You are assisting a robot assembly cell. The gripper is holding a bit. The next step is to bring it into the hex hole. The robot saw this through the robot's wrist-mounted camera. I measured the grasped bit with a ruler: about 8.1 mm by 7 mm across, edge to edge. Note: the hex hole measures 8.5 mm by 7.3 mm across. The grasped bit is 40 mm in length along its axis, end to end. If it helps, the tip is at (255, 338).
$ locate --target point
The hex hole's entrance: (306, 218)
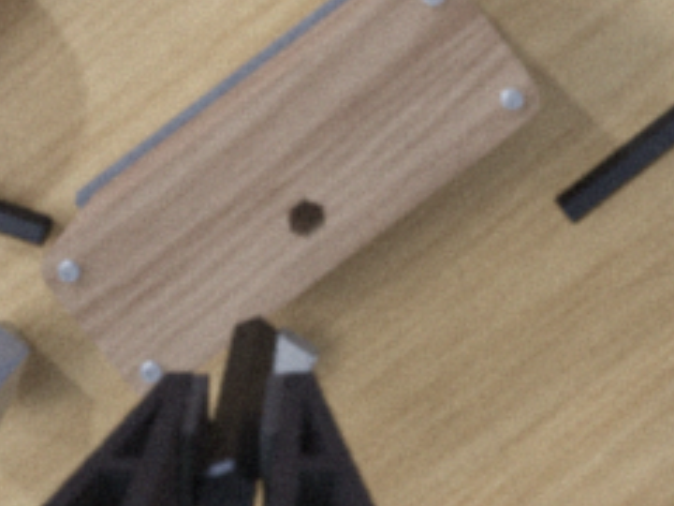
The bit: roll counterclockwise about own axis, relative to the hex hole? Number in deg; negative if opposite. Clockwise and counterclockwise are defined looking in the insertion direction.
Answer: -17

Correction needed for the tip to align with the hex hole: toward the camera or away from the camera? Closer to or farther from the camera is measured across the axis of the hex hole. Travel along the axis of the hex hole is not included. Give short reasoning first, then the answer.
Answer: Tip at (255, 338), hex hole at (306, 218)
Gap along the axis ≈ 46.9 mm
Pushed straight in, it lands at (275, 232)
Its miss has a component of 17.8 px away from the camera
Scale that way ≈ 4.97 px/mm
Offset = 17.8 / 4.97 = 3.6 mm
=> Toward

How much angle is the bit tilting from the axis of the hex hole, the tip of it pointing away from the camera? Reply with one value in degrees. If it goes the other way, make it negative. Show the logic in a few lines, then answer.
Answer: Tip at (255, 338)
30 mm back along its center line: (234, 449)
If it were straight, that would be at (234, 449)
The difference has a component of 0.0 px toward the camera
At about 7.96 px/mm, that's 0.0 / 7.96 = 0.0 mm
Its back end leans asin(0.0 / 30) = 0° that way
=> 0

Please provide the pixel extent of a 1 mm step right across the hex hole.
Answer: 5.1

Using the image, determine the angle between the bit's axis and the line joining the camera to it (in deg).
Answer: 25°

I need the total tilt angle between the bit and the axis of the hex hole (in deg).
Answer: 0°
